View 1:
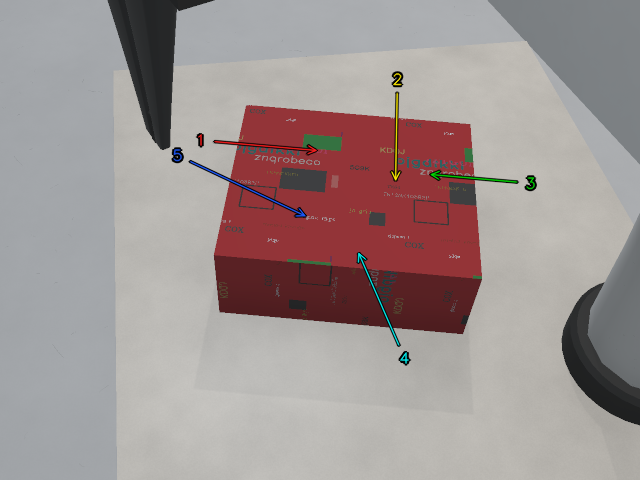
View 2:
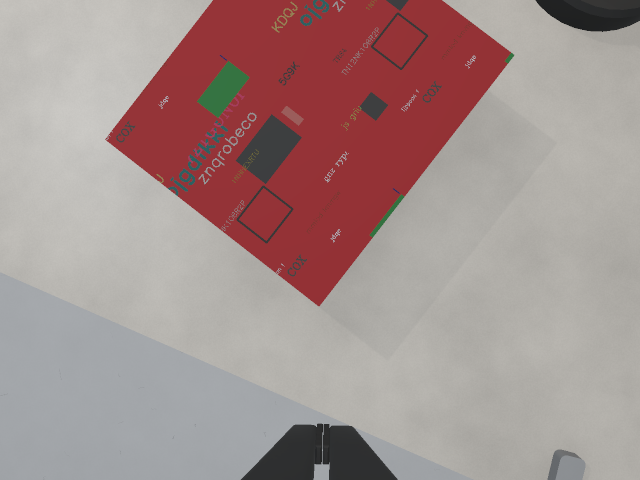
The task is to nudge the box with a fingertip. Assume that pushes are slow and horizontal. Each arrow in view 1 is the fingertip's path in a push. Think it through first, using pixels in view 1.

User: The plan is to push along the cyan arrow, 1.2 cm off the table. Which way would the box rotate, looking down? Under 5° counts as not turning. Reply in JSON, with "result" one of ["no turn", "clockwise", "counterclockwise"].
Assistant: Center of mass: (349, 214)
Path: (398, 345) to (358, 253)
Looking along the push, its line passes 0.1 cm right of the center of mass.
That leaves almost no lever to turn it.
Answer: {"result": "no turn"}
